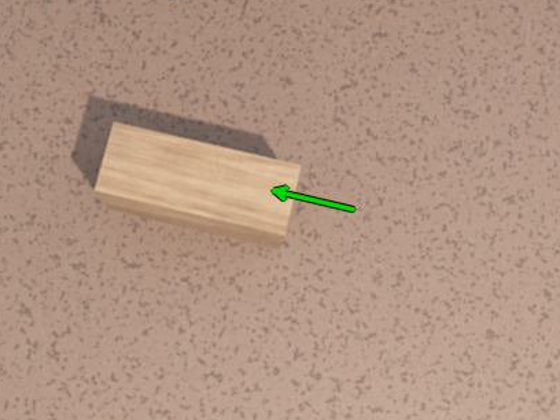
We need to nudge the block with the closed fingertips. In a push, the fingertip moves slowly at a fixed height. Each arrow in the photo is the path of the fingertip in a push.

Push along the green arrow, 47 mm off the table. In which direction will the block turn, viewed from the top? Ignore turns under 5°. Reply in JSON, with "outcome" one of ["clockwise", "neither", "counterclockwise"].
{"outcome": "neither"}
